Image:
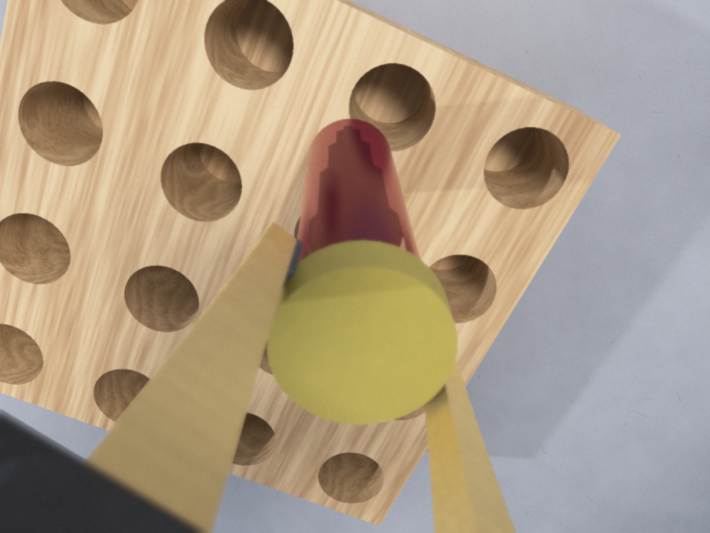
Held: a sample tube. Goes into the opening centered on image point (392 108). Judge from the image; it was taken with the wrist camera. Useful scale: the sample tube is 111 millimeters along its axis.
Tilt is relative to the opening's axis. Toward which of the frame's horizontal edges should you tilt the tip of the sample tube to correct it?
Toward the bottom edge
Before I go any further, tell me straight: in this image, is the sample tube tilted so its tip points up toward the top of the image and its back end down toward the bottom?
Yes
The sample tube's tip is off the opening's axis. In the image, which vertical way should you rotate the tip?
Down
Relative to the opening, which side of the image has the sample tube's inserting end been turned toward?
Left
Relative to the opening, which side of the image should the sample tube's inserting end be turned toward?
Right
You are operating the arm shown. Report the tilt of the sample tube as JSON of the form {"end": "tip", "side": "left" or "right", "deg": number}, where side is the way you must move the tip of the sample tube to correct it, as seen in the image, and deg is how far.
{"end": "tip", "side": "right", "deg": 4}
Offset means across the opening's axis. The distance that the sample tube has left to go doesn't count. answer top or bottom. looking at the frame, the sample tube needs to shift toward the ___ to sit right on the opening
top
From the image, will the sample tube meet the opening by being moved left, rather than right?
No
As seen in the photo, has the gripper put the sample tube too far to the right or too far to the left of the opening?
It has put it too far to the left.
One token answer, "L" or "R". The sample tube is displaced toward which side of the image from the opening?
L
